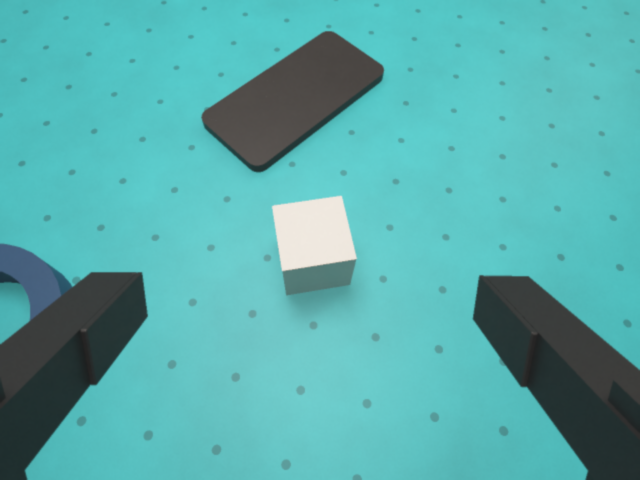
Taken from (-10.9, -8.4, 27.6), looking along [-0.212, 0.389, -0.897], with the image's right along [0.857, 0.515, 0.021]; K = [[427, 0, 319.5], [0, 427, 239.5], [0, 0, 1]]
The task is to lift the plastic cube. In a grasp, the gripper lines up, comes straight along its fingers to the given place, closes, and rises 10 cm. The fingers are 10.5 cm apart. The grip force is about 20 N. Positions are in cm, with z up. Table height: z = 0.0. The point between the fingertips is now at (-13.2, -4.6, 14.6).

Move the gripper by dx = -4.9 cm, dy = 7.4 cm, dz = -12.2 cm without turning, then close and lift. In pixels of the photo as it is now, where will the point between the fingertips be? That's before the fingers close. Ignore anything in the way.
(305, 229)

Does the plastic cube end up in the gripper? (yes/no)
yes

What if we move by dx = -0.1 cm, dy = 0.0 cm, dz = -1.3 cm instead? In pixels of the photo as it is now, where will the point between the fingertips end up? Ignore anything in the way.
(308, 306)

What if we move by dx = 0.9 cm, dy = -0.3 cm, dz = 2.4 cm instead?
(335, 291)

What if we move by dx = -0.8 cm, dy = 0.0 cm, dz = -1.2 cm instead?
(291, 295)

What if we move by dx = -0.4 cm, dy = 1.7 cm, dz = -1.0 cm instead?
(325, 260)

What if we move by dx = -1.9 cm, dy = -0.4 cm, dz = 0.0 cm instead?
(254, 277)

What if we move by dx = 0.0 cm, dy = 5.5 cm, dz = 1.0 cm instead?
(393, 159)

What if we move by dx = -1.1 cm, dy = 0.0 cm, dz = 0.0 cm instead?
(283, 279)

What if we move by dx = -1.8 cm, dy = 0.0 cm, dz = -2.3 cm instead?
(271, 292)
